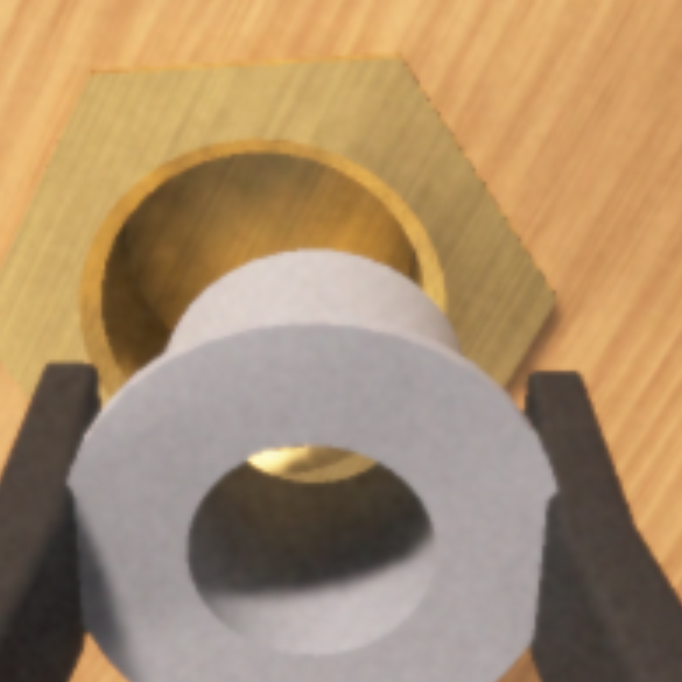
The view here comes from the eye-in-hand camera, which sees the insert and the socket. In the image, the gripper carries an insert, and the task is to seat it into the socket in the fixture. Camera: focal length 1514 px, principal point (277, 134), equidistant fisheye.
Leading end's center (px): (314, 393)
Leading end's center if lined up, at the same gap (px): (257, 358)
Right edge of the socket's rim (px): (426, 323)
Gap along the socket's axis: 10.5 mm

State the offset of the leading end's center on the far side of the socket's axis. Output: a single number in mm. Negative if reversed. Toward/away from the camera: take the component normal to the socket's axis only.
3.5
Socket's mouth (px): (261, 315)
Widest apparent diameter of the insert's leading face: 306 px
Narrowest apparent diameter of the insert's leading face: 273 px
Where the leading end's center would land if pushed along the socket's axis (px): (314, 349)
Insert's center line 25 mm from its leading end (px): (312, 523)
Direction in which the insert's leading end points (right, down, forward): [0.03, -0.28, 0.96]
